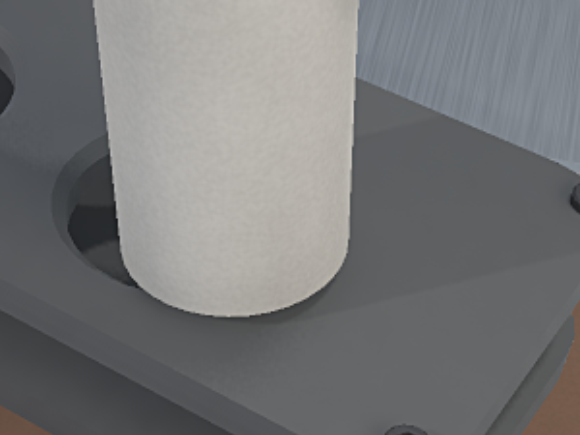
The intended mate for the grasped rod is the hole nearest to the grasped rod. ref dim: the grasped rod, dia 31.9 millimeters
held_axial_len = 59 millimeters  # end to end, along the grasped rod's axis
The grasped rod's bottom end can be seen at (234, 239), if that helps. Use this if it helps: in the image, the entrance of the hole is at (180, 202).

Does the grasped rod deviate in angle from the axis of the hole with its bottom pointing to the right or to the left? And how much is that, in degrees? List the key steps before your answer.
Bottom at (234, 239)
30 mm back along its center line: (227, 52)
If it were straight, that would be at (247, 60)
The difference has a component of 20.2 px to the left
At about 8.03 px/mm, that's 20.2 / 8.03 = 2.5 mm
Its rear end leans asin(2.5 / 30) = 5° that way, so its bottom points to the right
Final answer: Right, 5°
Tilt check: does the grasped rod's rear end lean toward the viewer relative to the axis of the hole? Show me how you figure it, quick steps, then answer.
If it were straight, the grasped rod would be seen about 47° from end-on
It's seen about 50° from end-on
Its rear end leans 50 - 47 = 3° away from the viewer, so its bottom points toward the viewer
Final answer: No
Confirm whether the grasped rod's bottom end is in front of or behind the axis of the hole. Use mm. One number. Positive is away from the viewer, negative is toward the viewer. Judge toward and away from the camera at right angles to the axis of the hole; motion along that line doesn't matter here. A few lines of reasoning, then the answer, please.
Bottom at (234, 239), hole at (180, 202)
Gap along the axis ≈ 1.8 mm
Pushed straight in, it lands at (233, 248)
Its miss has a component of 43.2 px toward the viewer
Scale that way ≈ 4.77 px/mm
Offset = 43.2 / 4.77 = 9.1 mm
Final answer: -9.1
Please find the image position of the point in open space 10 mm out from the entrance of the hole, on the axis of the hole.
(182, 147)
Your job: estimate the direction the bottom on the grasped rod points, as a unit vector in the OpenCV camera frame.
[0.05, 0.67, 0.74]
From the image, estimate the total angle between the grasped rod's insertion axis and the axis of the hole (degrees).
6°
